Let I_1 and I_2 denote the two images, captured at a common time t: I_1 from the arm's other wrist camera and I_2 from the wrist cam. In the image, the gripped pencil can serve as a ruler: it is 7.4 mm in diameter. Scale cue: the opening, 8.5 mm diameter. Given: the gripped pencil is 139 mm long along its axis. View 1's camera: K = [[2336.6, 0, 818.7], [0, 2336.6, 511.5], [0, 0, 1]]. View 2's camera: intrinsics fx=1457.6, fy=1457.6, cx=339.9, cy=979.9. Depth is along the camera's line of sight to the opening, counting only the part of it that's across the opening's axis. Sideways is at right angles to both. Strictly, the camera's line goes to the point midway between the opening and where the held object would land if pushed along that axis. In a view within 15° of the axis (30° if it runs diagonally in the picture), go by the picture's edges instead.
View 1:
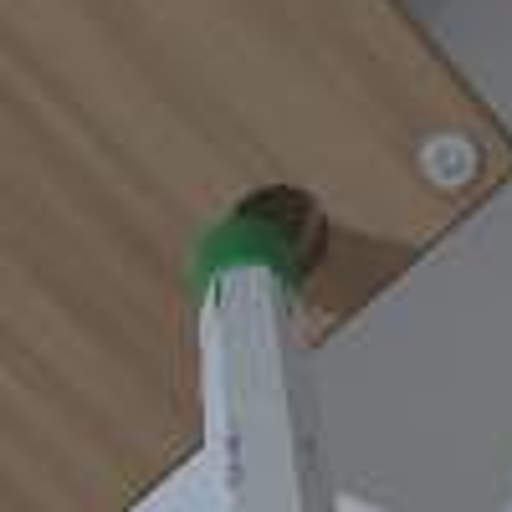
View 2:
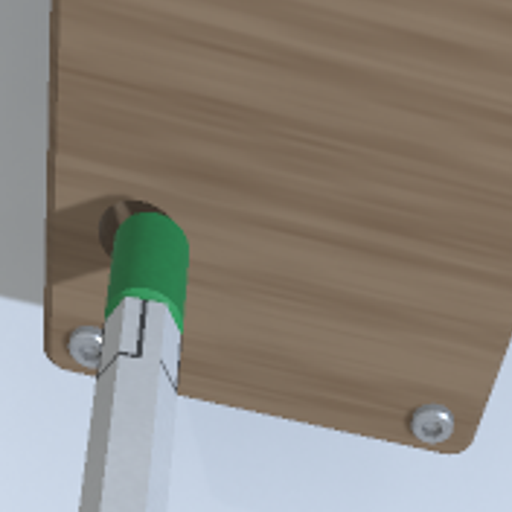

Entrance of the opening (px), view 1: x=279, y=236
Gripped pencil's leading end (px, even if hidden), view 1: x=244, y=259
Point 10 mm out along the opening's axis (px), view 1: x=300, y=268
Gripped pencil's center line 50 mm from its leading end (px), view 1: x=269, y=483
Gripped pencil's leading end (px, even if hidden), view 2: x=152, y=242
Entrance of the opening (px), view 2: x=139, y=238
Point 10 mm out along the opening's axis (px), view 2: x=124, y=305
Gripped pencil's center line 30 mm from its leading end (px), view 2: x=130, y=445
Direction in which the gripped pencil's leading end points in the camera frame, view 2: [0.00, -0.86, 0.51]
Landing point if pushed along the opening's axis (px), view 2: x=158, y=215
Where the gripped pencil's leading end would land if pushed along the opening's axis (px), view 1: x=236, y=246

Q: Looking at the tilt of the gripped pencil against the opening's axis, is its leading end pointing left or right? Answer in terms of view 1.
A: Right

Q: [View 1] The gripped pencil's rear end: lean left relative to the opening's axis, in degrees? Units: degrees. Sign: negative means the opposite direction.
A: 6

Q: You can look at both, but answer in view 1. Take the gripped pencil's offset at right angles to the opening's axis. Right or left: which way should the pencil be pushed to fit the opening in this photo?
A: It should be pushed to the right.

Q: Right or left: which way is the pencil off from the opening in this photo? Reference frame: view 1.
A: It's off to the left.
